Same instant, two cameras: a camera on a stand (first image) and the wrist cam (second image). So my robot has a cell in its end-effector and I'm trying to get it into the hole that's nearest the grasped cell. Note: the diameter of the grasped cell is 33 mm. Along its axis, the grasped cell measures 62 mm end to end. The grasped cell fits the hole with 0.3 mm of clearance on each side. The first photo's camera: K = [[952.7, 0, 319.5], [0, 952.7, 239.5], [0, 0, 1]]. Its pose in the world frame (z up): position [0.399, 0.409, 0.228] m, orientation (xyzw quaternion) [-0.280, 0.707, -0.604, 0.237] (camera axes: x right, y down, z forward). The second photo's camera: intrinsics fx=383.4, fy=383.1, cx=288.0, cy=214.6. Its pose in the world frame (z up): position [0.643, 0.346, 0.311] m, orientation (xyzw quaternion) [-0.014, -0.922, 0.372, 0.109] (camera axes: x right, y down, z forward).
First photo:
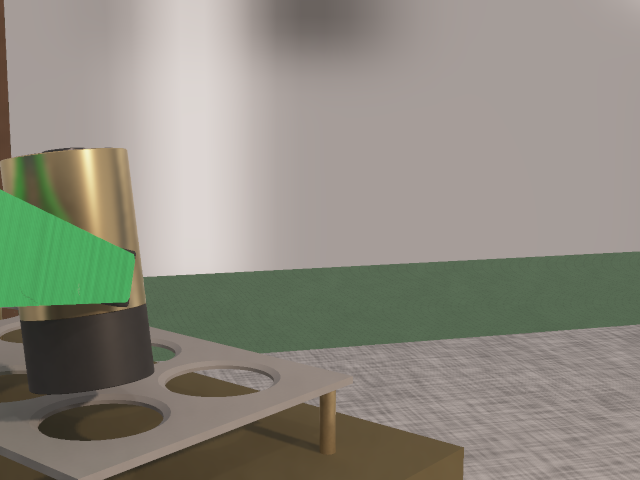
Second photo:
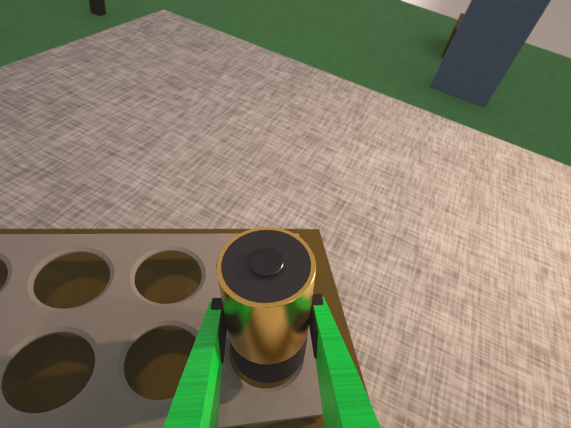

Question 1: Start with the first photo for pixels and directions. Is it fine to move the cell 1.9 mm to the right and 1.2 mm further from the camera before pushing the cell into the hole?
No. Swing the cell's top 5° to the right and 8° nearer to the camera, pivoting on its tip. Then make that move, and push it straight in.
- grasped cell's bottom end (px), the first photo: (92, 381)
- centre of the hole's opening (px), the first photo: (101, 415)
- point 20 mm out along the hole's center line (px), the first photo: (98, 344)
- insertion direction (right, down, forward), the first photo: [0.00, 0.99, 0.16]
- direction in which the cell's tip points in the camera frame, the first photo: [0.11, 0.99, 0.04]
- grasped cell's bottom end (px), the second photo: (268, 345)
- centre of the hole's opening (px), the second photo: (265, 350)
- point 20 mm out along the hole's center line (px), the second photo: (272, 330)
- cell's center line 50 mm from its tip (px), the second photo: (266, 282)
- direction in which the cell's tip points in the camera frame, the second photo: [-0.02, 0.69, 0.72]
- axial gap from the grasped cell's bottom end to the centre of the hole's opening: 10.1 mm
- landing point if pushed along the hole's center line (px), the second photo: (265, 355)
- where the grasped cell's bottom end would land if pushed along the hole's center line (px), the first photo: (94, 417)
